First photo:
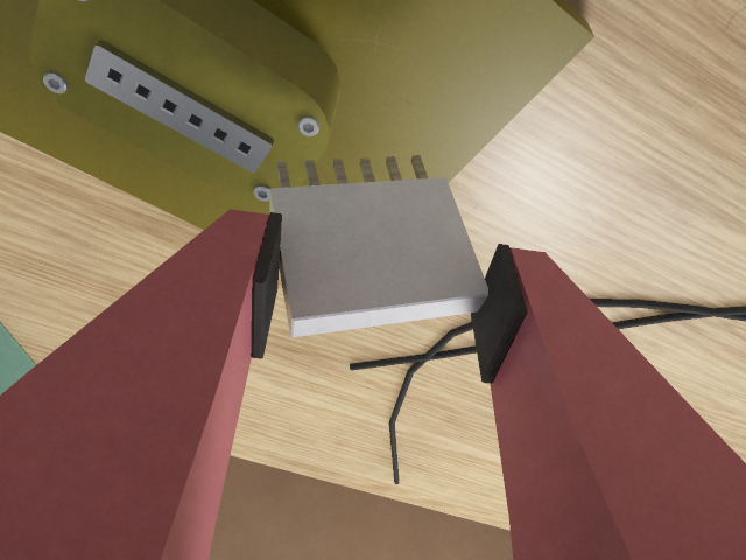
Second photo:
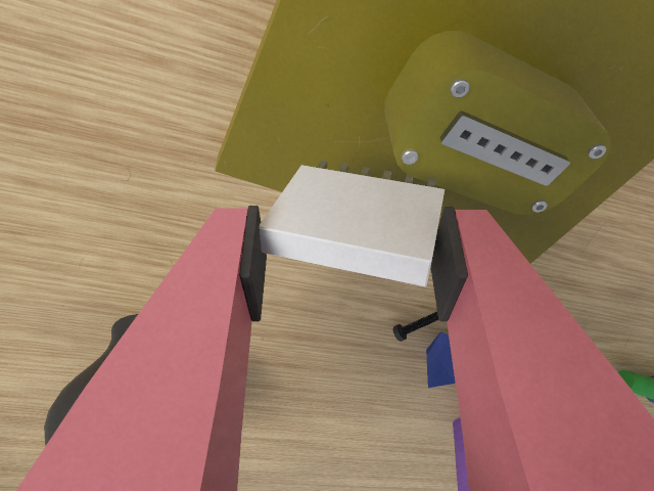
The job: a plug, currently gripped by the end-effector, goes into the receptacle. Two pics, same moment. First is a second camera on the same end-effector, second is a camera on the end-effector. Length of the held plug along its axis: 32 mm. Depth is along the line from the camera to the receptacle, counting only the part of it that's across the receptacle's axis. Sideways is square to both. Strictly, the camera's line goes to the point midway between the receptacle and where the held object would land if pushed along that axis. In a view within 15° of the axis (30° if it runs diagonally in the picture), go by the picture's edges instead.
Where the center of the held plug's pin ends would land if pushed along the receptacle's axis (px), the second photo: (374, 157)
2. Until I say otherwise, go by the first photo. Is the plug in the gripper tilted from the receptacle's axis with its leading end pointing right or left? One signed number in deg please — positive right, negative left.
-21
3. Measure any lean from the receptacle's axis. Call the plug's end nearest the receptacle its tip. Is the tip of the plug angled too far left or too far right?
Too far left
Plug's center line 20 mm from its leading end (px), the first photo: (375, 250)
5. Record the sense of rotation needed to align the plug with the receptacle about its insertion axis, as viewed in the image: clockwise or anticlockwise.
clockwise
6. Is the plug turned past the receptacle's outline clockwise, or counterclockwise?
counterclockwise
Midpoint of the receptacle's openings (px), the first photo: (181, 114)
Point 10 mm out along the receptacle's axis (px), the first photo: (163, 144)
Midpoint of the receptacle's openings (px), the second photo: (507, 153)
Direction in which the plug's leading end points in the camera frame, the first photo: [-0.23, -0.84, 0.49]
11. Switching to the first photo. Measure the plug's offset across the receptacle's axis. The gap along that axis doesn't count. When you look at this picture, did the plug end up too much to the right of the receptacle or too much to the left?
right
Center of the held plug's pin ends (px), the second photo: (377, 172)
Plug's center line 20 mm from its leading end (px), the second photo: (356, 219)
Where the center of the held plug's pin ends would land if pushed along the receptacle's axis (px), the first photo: (353, 144)
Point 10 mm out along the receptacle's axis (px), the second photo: (521, 180)
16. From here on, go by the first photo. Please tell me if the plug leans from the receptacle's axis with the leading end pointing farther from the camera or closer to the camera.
Closer
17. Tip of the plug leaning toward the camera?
Yes
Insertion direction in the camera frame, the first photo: [0.06, -0.72, 0.69]
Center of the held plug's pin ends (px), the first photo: (350, 161)
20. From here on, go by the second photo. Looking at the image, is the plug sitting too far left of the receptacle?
Yes
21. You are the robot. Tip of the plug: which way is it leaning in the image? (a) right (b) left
a
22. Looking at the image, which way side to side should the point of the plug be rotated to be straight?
Left
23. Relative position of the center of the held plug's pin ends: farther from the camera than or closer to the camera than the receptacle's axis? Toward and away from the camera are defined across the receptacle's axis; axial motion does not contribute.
Closer
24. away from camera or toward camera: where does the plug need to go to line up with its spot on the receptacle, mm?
away from camera, 13.2 mm
